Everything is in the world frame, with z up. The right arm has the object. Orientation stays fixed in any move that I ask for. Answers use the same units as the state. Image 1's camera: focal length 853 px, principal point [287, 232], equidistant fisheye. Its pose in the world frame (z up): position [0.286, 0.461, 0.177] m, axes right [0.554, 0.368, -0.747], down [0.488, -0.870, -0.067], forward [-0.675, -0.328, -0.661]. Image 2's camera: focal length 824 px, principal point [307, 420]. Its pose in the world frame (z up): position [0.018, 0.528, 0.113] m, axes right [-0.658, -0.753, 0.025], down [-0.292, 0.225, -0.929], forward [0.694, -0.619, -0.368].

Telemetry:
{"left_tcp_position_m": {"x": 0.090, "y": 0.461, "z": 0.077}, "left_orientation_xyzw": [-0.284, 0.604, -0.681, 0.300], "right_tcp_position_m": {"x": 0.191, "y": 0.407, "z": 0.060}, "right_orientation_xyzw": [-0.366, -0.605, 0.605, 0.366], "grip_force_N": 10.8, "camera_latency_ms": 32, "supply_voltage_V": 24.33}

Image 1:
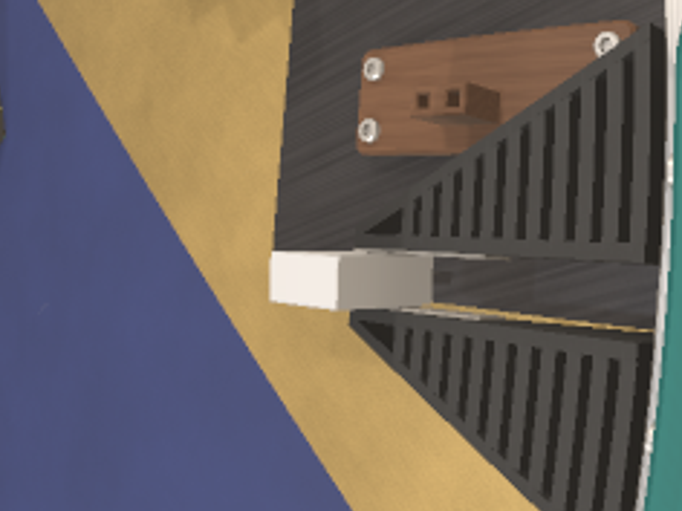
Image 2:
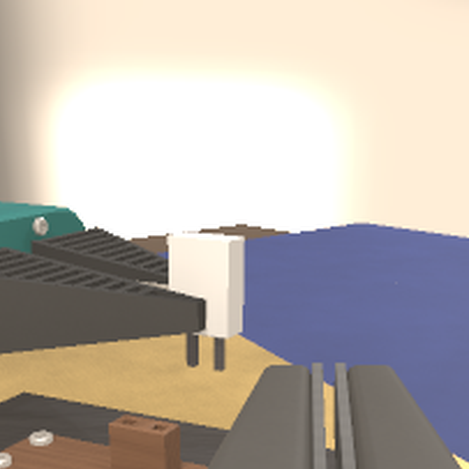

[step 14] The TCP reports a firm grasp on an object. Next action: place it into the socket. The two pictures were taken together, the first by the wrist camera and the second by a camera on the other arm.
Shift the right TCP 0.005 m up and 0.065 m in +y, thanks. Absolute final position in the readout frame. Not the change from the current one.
{"x": 0.191, "y": 0.472, "z": 0.065}
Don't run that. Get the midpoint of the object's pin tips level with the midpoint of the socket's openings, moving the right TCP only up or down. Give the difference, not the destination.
{"x": 0.000, "y": 0.000, "z": -0.002}
